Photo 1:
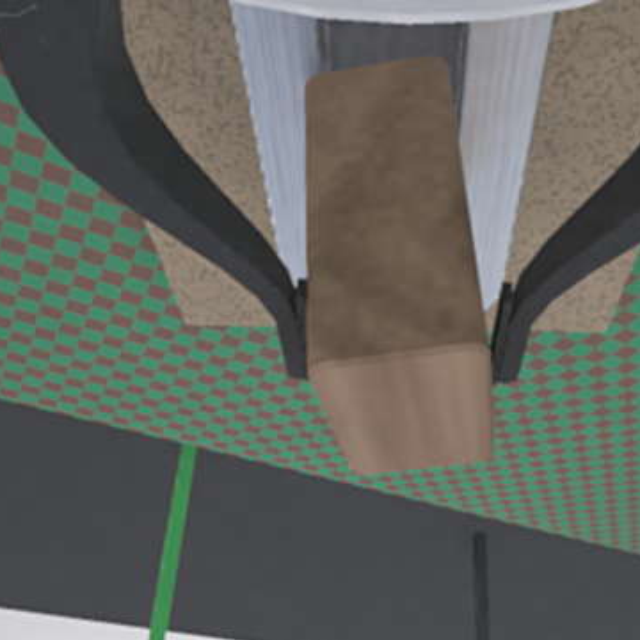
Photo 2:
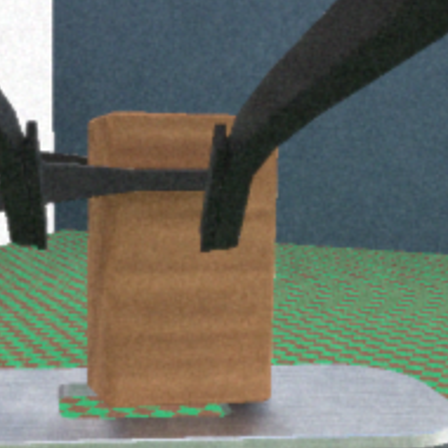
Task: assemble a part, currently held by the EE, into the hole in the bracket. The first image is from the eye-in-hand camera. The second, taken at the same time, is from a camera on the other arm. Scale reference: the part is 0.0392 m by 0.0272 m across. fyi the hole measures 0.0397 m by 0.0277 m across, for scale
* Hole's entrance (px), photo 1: (392, 106)
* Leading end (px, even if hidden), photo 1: (388, 145)
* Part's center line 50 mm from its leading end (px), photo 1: (405, 348)
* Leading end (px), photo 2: (176, 393)
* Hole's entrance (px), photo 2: (141, 398)
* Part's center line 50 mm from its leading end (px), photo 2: (179, 181)
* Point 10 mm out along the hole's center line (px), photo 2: (142, 358)
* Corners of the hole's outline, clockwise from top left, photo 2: (56, 383), (212, 381), (235, 415), (60, 419)
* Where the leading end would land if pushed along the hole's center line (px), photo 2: (175, 399)
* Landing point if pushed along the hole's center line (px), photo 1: (388, 140)

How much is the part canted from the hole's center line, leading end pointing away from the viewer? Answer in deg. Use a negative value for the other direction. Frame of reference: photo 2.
-5

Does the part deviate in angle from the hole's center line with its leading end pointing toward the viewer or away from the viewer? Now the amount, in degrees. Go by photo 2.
Toward, 5°

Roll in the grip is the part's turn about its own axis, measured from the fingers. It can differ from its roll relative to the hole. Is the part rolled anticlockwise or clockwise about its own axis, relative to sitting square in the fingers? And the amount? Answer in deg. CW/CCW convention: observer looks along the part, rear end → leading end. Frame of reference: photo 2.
Anticlockwise, 8°

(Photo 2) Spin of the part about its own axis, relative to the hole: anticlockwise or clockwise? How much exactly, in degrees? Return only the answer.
Anticlockwise, 8°
